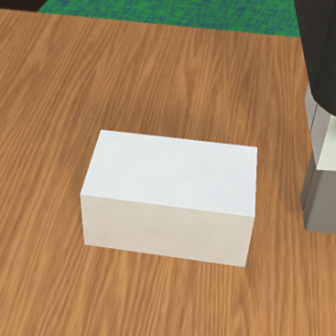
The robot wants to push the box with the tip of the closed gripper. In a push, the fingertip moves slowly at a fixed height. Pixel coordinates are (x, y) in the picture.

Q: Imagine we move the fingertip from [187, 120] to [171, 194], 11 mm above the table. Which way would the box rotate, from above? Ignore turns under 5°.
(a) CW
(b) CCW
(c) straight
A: c
